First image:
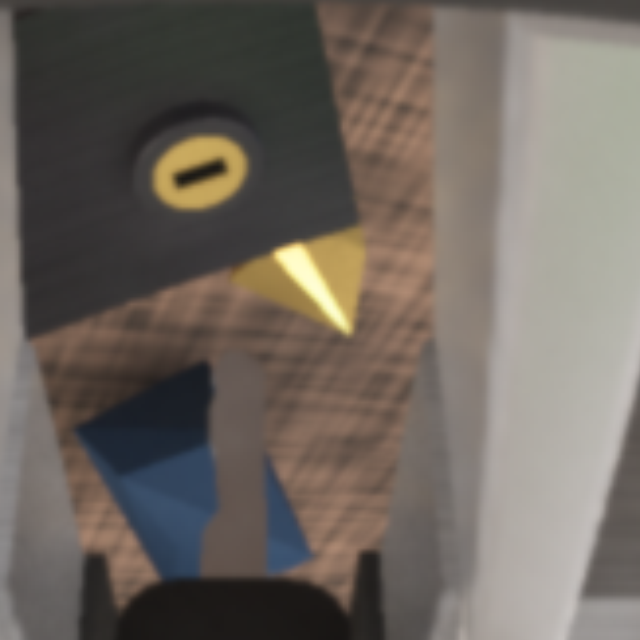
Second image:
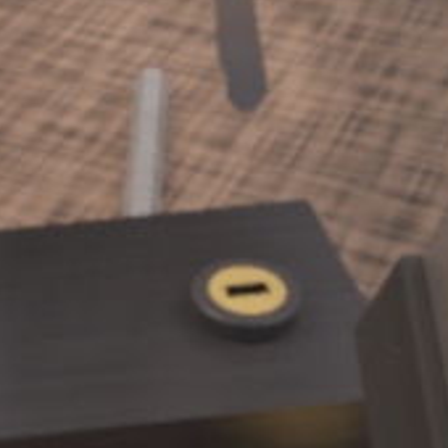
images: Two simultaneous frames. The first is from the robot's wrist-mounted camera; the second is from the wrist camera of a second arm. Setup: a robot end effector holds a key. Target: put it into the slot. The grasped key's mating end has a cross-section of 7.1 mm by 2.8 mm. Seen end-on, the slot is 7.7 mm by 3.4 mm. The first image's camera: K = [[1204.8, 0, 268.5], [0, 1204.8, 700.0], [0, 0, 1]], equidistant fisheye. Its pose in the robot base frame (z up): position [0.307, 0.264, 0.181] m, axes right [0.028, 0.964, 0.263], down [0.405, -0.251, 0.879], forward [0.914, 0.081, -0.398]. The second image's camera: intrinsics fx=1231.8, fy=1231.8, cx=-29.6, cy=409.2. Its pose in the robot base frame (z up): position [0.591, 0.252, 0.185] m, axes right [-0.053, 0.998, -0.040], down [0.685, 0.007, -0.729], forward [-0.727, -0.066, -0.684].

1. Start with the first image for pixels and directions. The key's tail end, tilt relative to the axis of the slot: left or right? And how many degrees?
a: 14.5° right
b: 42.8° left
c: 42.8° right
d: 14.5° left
d

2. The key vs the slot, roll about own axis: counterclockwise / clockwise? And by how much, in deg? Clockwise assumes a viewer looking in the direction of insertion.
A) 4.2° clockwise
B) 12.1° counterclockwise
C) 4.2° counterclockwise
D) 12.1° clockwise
D

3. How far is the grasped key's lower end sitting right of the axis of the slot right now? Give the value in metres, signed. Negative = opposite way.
-0.004

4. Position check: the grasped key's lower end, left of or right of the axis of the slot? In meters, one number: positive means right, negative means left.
-0.004
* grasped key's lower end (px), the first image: (235, 358)
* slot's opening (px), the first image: (200, 173)
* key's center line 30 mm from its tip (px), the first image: (233, 571)
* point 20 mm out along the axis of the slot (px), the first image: (235, 268)
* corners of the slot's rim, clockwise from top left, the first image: (170, 173), (223, 155), (229, 172), (176, 190)
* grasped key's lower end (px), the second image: (247, 107)
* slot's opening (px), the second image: (247, 289)
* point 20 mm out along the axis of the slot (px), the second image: (261, 191)
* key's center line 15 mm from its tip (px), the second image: (232, 18)
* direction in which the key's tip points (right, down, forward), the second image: [0.29, 0.71, 0.64]
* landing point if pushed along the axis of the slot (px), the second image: (224, 288)
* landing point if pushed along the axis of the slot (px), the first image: (172, 177)
